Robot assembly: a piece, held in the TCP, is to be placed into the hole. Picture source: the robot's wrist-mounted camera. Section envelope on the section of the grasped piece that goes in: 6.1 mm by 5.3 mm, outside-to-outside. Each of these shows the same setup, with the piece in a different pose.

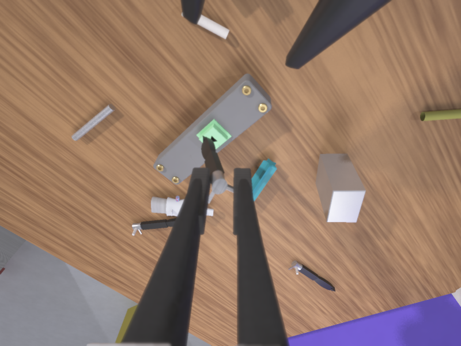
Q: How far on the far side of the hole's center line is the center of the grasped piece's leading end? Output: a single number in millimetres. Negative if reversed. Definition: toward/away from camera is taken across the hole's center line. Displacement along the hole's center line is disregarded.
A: -4
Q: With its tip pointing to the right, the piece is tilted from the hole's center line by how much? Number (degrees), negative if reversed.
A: -10
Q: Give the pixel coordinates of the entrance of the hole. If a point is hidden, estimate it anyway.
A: [212, 139]
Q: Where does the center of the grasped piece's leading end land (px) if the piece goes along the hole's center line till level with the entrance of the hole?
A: [206, 133]
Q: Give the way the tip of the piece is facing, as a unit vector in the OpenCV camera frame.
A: [-0.18, -0.41, 0.90]

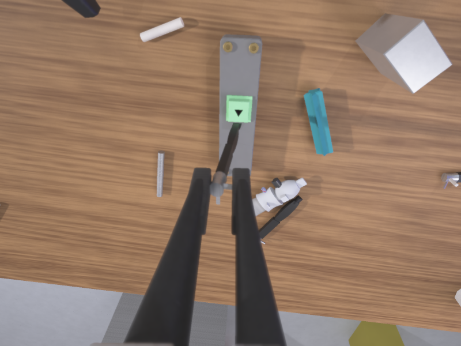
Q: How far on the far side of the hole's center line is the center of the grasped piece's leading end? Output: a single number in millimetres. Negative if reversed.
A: 5
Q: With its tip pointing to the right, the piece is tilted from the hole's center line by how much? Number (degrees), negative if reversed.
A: 5
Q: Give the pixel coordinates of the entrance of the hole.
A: [238, 112]
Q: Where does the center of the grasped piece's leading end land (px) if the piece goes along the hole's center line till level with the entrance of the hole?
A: [238, 118]
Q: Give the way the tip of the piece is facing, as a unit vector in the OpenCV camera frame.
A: [0.16, -0.55, 0.82]

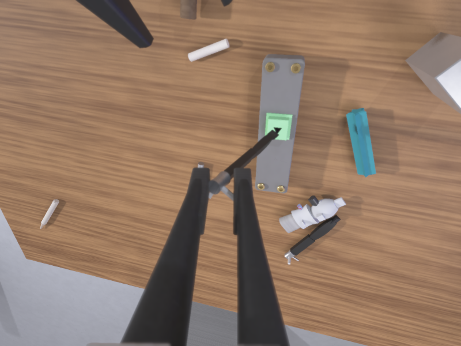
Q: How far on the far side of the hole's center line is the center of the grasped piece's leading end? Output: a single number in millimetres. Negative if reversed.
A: -4
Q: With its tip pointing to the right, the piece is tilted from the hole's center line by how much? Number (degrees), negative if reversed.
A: 18
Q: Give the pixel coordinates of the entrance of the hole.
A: [277, 129]
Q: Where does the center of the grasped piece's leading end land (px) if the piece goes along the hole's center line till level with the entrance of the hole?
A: [276, 124]
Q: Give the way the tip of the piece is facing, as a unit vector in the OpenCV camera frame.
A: [0.51, -0.45, 0.74]

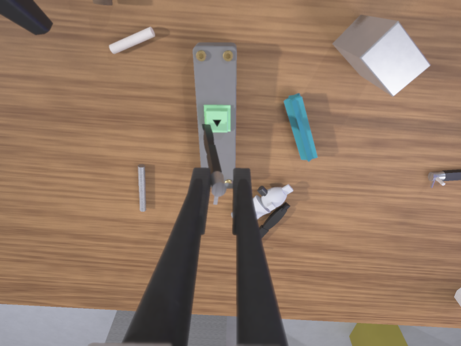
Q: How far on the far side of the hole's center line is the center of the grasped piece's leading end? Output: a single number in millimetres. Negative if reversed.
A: 4
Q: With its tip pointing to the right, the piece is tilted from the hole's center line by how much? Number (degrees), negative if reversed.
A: -10
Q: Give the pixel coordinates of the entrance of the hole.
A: [217, 122]
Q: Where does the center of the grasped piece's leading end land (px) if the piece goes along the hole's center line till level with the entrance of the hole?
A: [206, 125]
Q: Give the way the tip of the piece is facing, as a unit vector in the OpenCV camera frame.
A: [-0.16, -0.54, 0.83]

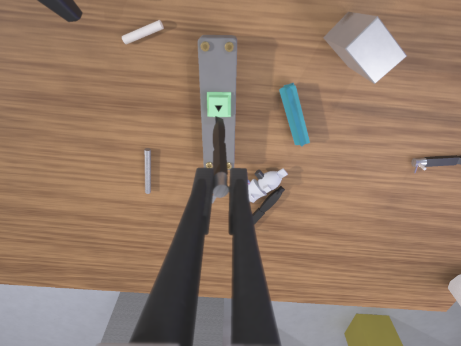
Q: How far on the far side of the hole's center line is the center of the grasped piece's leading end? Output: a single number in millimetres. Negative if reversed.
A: -1
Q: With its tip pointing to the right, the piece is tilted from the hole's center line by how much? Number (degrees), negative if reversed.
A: -5
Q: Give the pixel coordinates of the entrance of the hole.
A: [218, 107]
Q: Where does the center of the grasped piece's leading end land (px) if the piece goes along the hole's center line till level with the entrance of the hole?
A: [220, 106]
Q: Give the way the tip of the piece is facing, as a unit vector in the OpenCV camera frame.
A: [-0.05, -0.61, 0.79]

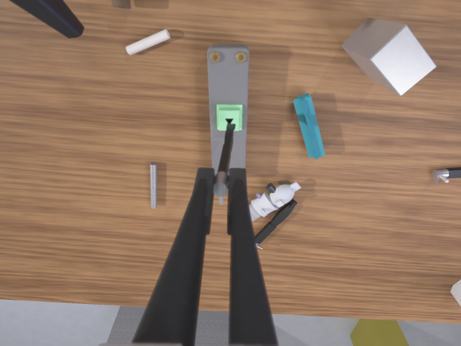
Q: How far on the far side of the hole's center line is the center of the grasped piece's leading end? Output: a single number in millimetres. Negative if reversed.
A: 0
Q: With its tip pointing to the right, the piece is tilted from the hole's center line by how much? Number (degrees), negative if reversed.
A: 3
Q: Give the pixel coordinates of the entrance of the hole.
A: [229, 120]
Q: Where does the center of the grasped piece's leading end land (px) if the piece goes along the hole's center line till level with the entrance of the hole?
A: [231, 121]
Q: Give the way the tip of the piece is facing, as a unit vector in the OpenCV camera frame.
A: [0.07, -0.55, 0.83]

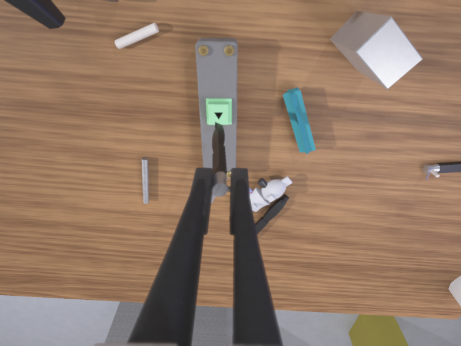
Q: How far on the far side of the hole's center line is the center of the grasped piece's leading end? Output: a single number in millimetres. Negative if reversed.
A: 3
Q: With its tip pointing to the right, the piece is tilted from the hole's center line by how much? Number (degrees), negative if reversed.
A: -4
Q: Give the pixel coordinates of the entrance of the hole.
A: [218, 114]
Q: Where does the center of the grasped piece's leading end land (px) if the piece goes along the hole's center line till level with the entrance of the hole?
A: [218, 119]
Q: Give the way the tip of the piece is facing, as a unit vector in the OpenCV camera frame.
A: [-0.05, -0.55, 0.83]

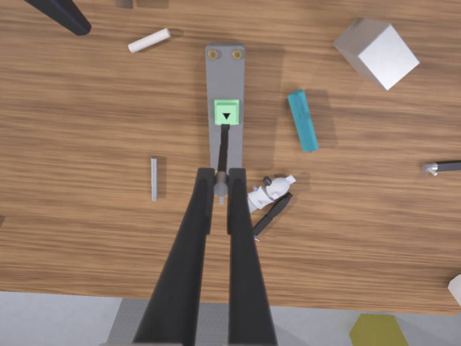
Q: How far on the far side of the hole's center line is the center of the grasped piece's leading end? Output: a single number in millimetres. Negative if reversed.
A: 0
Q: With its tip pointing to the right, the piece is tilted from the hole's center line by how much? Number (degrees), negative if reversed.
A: 0
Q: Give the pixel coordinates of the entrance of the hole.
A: [226, 115]
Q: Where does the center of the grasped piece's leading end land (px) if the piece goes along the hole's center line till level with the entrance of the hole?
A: [226, 115]
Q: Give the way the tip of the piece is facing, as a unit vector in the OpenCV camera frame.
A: [0.01, -0.55, 0.84]
